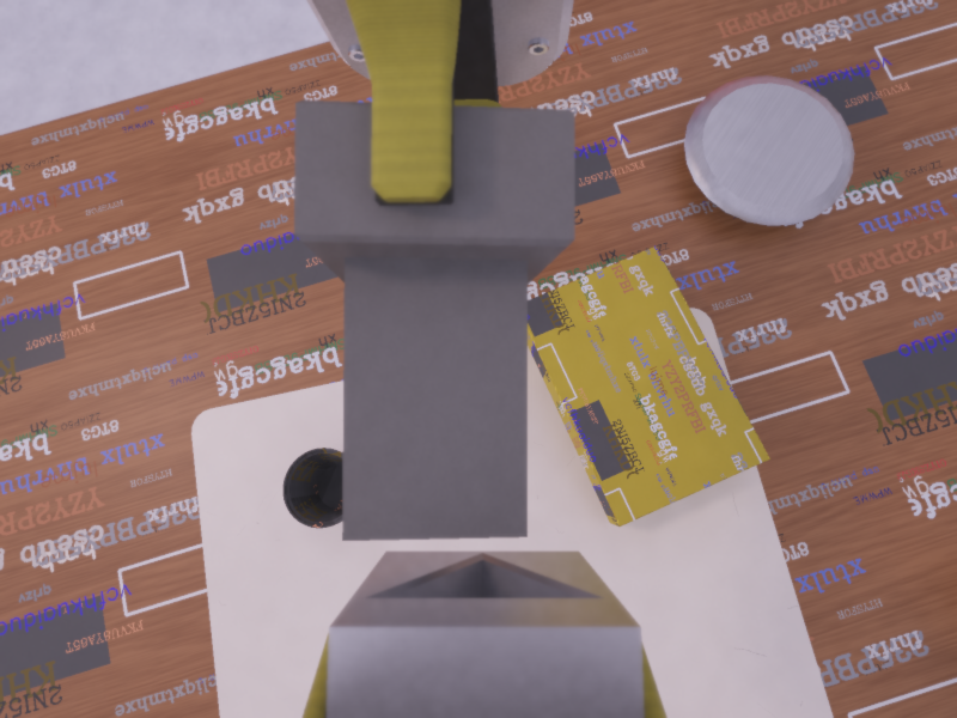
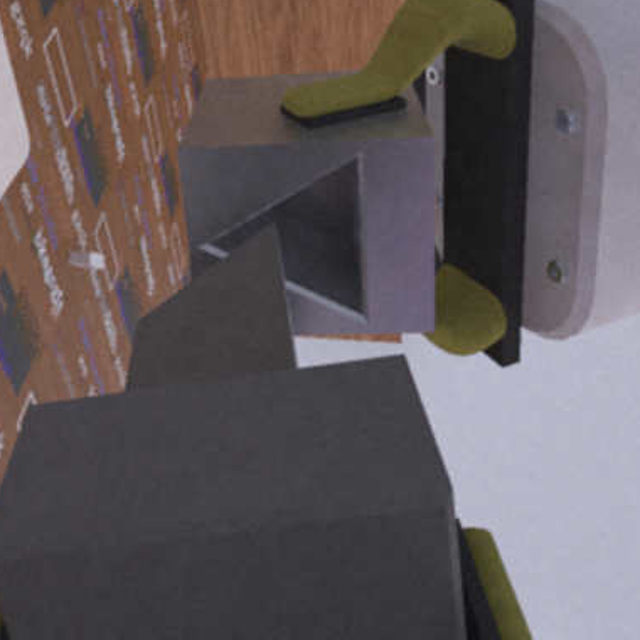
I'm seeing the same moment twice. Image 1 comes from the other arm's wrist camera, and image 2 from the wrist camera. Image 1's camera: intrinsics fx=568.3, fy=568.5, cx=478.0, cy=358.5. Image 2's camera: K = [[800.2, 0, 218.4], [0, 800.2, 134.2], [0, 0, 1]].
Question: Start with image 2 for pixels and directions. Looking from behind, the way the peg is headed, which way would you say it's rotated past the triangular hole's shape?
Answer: Counterclockwise.
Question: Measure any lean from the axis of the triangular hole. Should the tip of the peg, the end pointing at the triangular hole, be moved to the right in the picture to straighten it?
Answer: Yes
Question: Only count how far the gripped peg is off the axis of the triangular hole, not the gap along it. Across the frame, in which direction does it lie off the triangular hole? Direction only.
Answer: left
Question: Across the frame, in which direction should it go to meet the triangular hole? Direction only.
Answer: right
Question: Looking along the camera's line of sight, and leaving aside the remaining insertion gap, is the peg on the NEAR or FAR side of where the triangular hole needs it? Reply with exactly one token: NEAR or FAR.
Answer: FAR
